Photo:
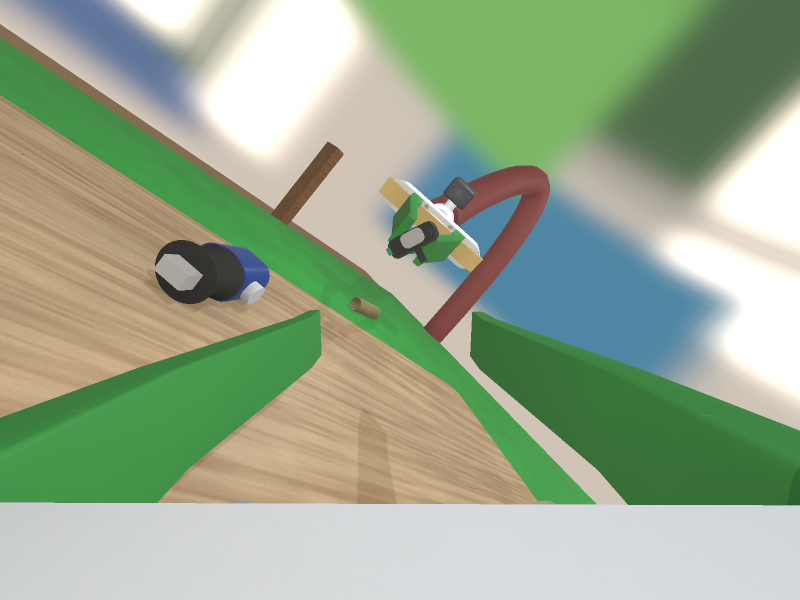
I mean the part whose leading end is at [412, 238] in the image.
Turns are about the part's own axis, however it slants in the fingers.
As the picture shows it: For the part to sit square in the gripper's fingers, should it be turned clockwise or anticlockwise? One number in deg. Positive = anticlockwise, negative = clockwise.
22.2
